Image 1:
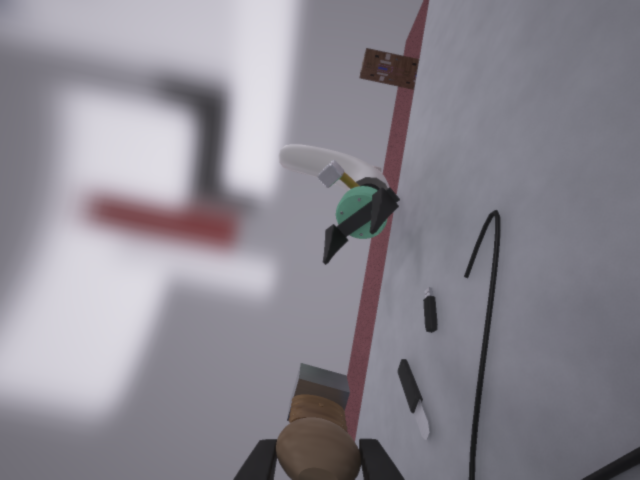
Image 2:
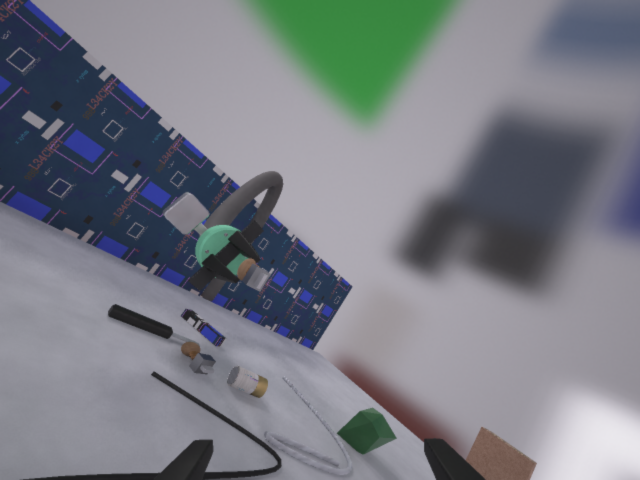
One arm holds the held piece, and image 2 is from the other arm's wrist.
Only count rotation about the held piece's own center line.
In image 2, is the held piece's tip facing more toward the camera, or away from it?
toward
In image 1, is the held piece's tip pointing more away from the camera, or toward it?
away
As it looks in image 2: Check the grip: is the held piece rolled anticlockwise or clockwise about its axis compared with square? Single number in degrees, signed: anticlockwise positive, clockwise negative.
16
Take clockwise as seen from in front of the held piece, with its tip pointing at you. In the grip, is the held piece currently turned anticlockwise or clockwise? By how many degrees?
anticlockwise, 16 degrees
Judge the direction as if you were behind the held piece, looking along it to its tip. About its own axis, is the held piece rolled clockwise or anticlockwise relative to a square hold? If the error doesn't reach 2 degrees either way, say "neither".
clockwise
